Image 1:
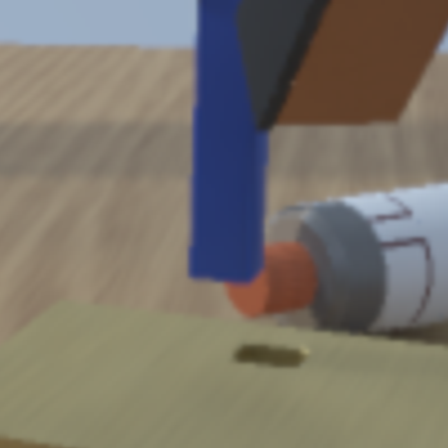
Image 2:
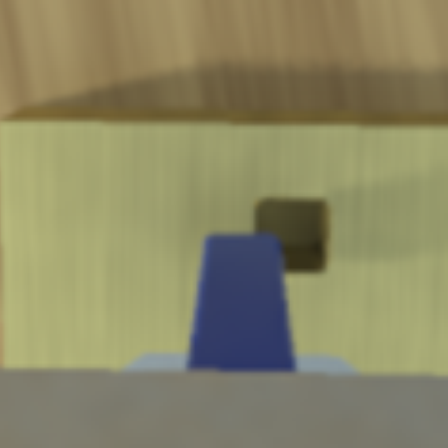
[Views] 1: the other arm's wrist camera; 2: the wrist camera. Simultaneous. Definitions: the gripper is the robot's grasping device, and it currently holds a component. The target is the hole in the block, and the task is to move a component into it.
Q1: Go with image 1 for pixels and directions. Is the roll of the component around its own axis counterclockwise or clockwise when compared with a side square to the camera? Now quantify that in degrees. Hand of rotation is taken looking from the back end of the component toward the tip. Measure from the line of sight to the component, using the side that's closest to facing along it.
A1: Unclear from this view: somewhere between 41° clockwise and 8° clockwise. A closer look or another angle would help.
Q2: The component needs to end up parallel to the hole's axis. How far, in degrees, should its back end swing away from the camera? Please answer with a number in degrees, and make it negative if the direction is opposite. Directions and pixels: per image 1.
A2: 1
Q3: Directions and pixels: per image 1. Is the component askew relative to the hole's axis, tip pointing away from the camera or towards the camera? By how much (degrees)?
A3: away, 1°
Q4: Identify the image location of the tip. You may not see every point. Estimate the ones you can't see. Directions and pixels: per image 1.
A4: (225, 273)
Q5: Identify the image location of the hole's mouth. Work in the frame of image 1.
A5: (269, 354)
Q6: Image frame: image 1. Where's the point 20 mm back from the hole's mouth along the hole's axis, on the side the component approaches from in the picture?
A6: (275, 236)
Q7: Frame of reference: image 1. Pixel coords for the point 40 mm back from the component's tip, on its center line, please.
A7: (234, 29)
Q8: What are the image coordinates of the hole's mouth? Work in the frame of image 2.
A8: (291, 236)
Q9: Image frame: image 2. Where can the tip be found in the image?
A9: (241, 271)
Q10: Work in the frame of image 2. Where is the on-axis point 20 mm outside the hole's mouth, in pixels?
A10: (296, 265)
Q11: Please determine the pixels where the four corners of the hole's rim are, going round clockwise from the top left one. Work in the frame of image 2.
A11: (254, 198), (330, 199), (328, 273), (253, 272)
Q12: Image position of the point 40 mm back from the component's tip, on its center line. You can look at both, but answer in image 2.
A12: (241, 358)
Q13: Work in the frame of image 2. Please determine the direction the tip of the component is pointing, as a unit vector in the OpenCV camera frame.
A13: [0.01, -0.23, 0.97]
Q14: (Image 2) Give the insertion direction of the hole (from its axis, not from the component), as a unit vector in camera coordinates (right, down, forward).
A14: [0.02, -0.22, 0.98]
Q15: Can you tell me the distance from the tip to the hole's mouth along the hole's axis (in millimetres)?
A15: 13.6 mm
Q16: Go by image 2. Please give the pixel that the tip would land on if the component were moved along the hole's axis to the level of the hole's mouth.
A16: (241, 250)
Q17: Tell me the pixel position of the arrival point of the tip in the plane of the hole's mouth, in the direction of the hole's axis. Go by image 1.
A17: (222, 352)
